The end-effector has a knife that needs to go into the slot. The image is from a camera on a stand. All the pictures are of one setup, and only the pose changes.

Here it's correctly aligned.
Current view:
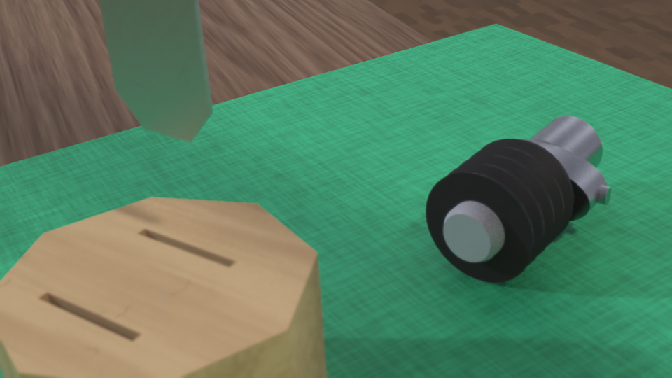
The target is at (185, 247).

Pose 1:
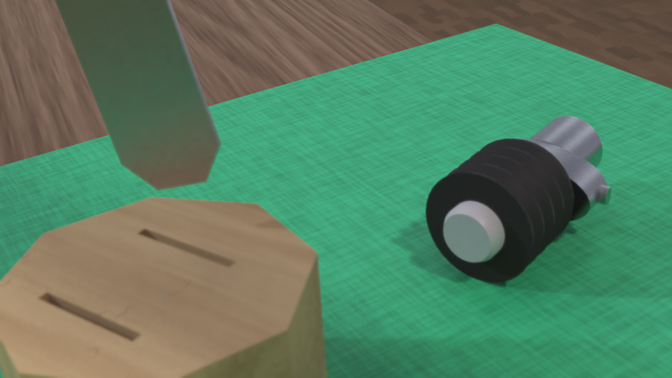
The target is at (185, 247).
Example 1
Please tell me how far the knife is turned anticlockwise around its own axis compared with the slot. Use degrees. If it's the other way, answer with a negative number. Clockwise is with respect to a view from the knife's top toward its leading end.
16
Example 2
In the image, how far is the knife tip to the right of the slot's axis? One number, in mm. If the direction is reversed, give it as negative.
1
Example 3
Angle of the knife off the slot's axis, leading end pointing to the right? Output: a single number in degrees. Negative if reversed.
12
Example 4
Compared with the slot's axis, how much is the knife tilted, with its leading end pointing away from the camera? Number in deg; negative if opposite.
-12
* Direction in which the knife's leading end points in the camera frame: [0.29, 0.90, 0.32]

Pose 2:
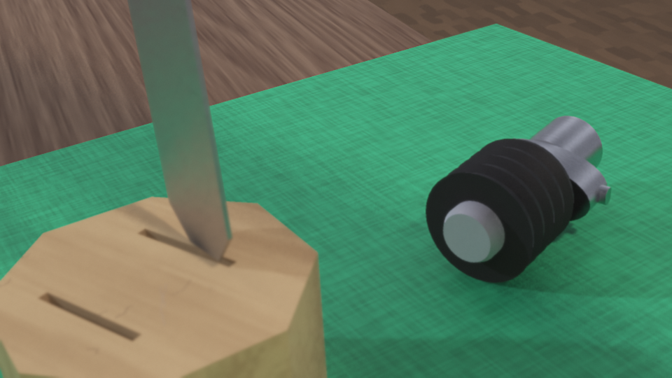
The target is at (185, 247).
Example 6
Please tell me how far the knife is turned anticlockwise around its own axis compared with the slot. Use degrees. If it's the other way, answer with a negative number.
-19
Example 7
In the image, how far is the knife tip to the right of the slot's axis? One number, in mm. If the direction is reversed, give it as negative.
4
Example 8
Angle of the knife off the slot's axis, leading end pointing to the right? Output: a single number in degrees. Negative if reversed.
2
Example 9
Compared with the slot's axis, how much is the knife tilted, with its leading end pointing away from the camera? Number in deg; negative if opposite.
-5
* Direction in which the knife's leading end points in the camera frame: [0.11, 0.90, 0.42]

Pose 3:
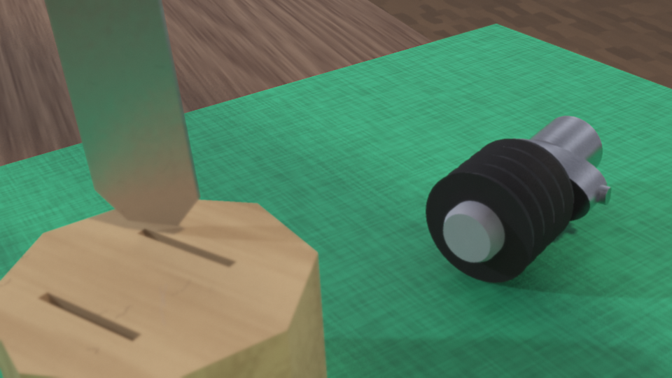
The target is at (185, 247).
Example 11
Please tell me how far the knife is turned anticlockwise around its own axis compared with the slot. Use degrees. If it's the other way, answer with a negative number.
16
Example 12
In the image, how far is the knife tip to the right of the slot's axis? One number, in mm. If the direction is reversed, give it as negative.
-6
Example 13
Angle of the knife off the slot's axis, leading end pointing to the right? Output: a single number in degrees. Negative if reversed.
3
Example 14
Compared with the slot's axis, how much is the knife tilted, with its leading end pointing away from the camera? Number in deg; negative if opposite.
0
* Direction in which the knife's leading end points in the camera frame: [0.09, 0.86, 0.50]

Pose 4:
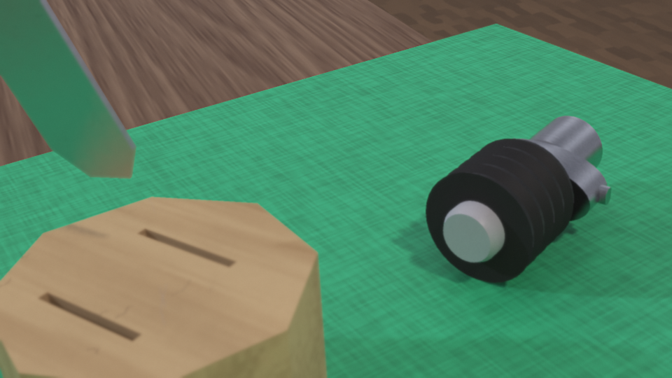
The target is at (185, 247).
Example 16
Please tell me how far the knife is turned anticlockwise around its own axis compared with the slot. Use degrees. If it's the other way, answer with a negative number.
3
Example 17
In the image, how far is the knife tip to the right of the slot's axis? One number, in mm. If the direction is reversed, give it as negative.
-13
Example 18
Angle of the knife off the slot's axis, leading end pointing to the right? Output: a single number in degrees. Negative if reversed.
19
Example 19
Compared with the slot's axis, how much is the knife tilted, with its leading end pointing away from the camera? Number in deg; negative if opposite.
0
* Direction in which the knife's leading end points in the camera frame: [0.37, 0.76, 0.54]

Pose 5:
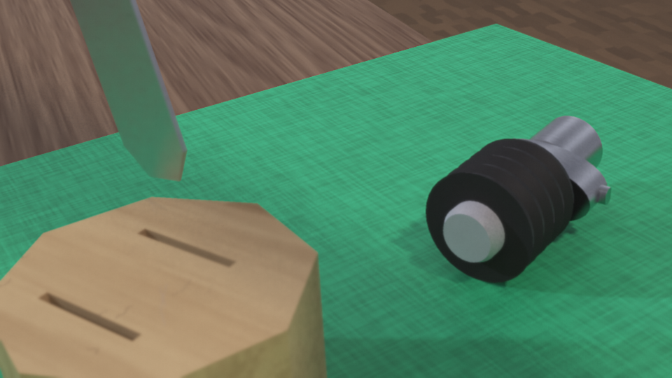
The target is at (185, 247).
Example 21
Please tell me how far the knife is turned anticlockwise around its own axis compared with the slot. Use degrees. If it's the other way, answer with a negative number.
-11
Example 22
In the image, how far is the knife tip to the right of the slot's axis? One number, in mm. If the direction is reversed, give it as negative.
-2
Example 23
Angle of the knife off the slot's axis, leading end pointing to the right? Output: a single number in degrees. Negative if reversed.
10
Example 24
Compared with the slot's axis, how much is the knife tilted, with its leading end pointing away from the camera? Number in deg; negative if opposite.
-11
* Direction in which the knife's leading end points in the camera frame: [0.26, 0.90, 0.34]
